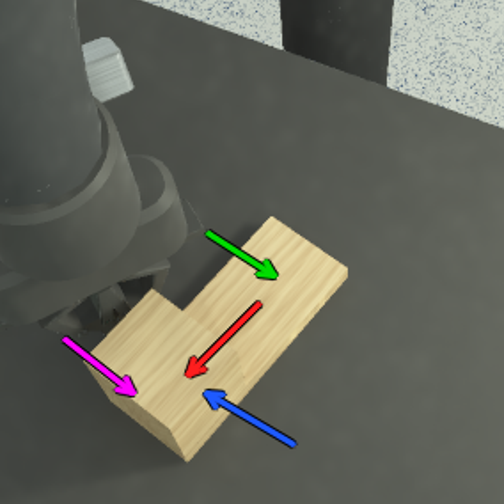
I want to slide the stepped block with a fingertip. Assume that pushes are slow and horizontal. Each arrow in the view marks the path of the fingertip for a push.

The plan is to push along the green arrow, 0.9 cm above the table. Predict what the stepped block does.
It slides, and turns clockwise by about 20° (seen from above).
